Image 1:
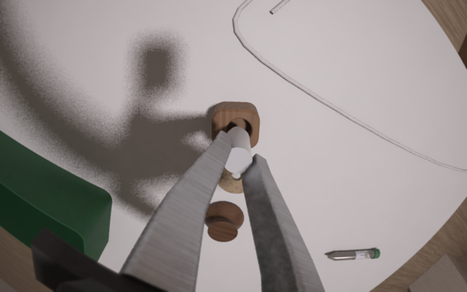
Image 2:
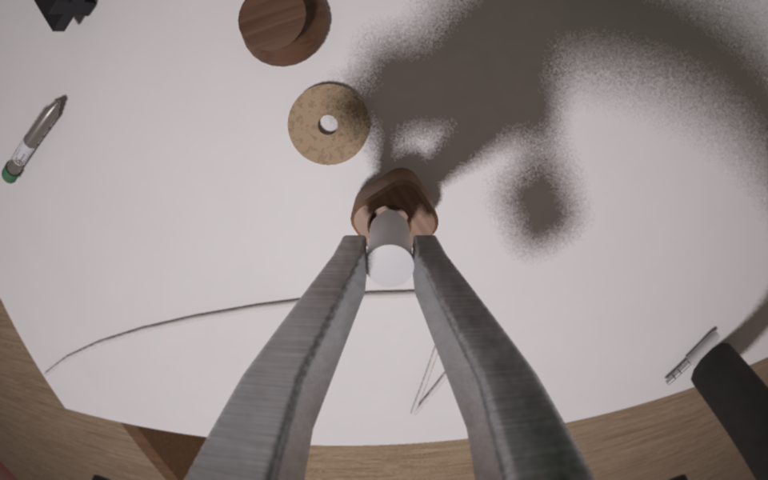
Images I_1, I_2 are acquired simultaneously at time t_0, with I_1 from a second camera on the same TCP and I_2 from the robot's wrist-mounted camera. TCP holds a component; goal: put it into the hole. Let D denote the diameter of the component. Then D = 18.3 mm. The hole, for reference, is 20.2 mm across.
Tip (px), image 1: x=237, y=133
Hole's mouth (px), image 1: x=239, y=130
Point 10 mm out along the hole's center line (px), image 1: x=239, y=135
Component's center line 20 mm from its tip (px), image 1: x=237, y=143
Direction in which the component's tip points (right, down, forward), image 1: [0.01, -0.42, 0.91]
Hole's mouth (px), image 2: x=389, y=225
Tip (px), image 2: x=389, y=221
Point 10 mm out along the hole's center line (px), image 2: x=389, y=233
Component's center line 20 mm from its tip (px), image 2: x=389, y=238
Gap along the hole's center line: 1.6 mm
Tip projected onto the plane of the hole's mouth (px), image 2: x=389, y=220
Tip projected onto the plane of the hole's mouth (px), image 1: x=237, y=133
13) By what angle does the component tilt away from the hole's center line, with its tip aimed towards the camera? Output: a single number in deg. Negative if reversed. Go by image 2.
0
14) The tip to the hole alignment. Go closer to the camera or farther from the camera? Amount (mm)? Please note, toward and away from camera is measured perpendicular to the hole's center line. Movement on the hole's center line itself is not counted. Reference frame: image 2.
2.6 mm farther
